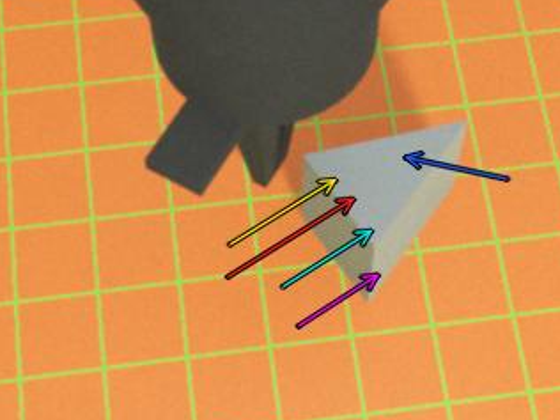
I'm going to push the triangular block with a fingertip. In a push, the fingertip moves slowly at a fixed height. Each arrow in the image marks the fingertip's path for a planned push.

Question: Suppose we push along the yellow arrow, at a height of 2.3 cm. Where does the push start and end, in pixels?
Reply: From (229, 244) to (334, 180)

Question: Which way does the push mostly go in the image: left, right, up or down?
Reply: right

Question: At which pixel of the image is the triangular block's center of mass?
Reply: (378, 205)

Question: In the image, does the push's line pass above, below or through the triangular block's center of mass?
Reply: Above it

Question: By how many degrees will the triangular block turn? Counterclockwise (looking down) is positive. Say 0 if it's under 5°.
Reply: -36
